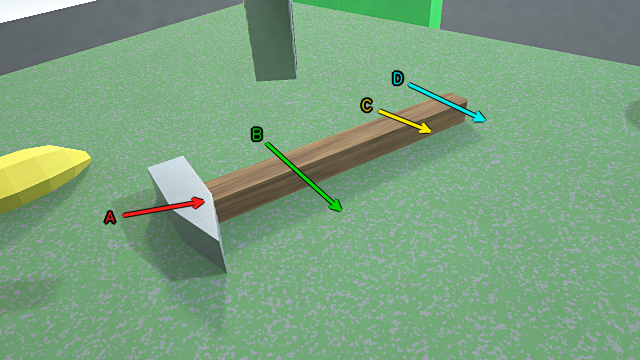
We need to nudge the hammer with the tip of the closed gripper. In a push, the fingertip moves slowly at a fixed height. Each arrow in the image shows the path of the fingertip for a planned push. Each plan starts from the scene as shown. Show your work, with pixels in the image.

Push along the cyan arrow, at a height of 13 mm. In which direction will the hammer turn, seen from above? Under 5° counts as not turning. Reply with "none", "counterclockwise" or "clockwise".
Center of mass: (213, 195)
Path: (409, 84) to (483, 119)
Looking along the push, its line passes 205 mm left of the center of mass.
Pushing on the left turns it clockwise.
Answer: clockwise

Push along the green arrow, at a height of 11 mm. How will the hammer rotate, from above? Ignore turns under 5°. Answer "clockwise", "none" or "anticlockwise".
Center of mass: (213, 195)
Path: (267, 144) to (339, 209)
Looking along the push, its line passes 57 mm left of the center of mass.
Pushing on the left turns it clockwise.
Answer: clockwise
